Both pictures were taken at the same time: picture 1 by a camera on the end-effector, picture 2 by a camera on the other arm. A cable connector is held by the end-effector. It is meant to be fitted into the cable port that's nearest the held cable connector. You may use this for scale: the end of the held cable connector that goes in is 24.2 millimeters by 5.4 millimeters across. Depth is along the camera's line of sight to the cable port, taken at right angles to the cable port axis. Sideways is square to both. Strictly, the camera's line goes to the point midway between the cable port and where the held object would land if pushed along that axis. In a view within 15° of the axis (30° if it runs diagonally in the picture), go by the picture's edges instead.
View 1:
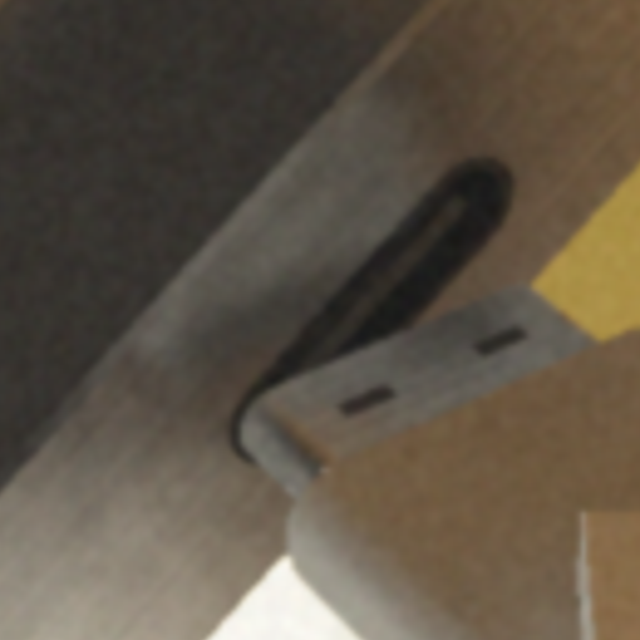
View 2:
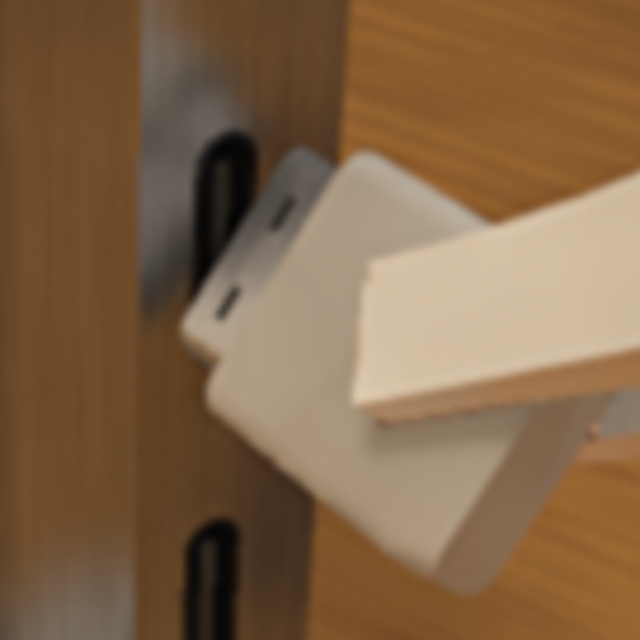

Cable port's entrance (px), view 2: (223,251)
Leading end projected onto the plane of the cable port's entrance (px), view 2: (224,235)
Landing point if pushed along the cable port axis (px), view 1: (354,331)

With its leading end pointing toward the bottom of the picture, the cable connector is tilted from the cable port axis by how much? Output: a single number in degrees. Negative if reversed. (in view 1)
0.7
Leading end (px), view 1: (392,365)
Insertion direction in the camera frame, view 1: [-0.56, -0.48, 0.67]
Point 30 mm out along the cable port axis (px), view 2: (389,364)

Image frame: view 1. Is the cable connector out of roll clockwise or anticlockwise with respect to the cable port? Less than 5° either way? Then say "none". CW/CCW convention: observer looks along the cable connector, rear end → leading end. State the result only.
Clockwise
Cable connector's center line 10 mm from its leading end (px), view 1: (482,445)
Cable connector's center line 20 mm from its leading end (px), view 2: (356,328)
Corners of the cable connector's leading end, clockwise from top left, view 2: (291,141), (324,162), (205,357), (171,339)
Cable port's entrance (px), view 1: (373,311)
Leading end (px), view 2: (247,251)
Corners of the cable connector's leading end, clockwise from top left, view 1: (239,399), (535,272), (532,334), (242,463)

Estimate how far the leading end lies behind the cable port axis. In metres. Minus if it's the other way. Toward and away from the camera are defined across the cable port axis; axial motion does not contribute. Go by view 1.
0.0000

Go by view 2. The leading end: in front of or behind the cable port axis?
In front
